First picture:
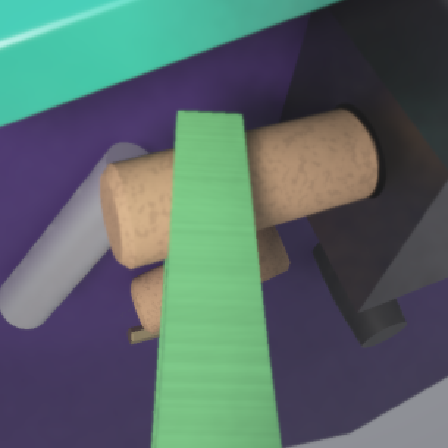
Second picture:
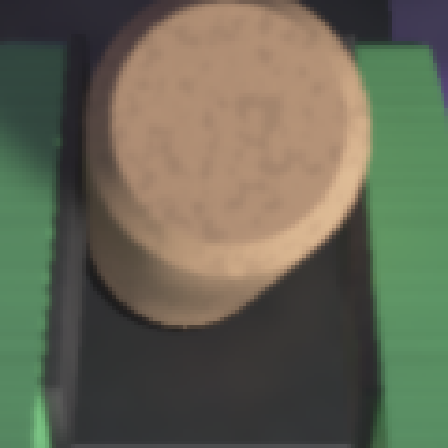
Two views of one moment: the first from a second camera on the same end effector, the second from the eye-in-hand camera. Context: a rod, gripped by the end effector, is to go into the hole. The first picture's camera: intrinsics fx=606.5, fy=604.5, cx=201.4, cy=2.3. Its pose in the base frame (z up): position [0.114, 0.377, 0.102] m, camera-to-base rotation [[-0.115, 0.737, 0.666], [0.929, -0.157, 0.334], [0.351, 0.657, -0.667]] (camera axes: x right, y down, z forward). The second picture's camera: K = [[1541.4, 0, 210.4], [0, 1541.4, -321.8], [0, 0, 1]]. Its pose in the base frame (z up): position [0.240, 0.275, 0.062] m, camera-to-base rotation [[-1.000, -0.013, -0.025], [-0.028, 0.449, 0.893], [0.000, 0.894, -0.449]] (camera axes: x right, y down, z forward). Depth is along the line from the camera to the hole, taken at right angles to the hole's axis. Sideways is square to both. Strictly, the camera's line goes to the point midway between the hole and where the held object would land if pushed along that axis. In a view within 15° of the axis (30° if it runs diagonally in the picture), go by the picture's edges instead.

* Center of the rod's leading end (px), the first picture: [355, 151]
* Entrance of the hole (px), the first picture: [356, 150]
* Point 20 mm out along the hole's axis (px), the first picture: [285, 171]
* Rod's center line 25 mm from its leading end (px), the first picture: [267, 175]
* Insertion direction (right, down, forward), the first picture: [0.93, -0.18, 0.32]
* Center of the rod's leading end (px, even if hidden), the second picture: [184, 220]
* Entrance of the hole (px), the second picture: [179, 216]
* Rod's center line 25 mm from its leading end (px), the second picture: [198, 189]
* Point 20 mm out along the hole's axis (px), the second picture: [175, 189]
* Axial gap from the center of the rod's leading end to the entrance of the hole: 0.8 mm
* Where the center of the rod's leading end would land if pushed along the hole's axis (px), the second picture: [184, 221]
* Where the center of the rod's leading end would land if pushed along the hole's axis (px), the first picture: [358, 150]

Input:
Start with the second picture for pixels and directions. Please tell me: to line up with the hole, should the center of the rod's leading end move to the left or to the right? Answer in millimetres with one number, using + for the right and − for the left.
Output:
-0.6

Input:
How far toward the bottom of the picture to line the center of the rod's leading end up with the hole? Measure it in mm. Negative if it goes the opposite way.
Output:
-0.6

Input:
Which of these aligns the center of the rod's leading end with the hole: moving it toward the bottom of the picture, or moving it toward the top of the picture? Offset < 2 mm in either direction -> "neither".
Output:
neither

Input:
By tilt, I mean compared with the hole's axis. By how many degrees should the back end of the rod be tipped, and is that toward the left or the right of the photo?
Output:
4.0°, toward the left.

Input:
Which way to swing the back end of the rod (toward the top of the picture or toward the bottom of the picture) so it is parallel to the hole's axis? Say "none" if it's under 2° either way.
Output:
none

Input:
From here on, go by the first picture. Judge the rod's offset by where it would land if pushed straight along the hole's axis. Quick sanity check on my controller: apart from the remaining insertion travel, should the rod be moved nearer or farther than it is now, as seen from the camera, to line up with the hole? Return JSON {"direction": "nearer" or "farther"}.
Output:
{"direction": "farther"}

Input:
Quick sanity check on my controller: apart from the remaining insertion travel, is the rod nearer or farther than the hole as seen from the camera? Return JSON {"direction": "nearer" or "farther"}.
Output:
{"direction": "nearer"}
